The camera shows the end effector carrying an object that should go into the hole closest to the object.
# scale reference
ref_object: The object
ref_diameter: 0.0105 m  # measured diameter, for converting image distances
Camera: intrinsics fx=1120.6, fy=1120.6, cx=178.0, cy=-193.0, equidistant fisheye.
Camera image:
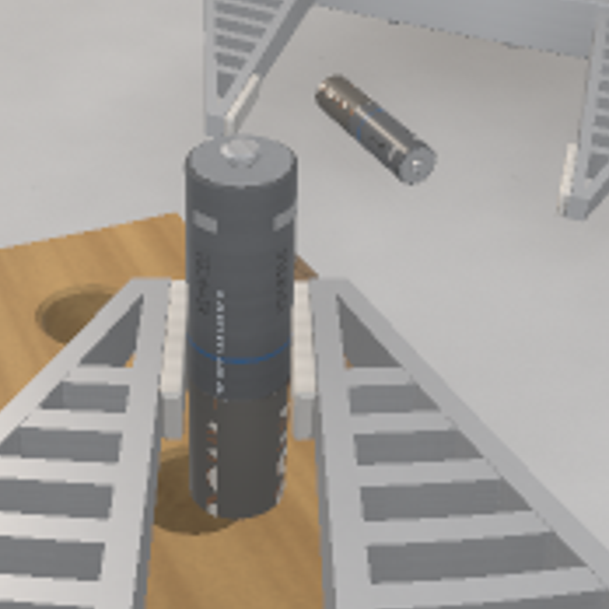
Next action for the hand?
Move the object 5 mm to the left and 1 mm further from the camera. Then guide it straight in.
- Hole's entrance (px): (194, 488)
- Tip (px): (236, 488)
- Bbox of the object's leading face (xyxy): [191, 458, 282, 520]
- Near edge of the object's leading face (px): (237, 520)
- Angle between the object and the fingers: 90 degrees
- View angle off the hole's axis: 44 degrees
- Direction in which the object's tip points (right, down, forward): [0.02, 0.98, 0.20]
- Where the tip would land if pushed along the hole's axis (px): (236, 497)
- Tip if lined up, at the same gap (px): (194, 480)
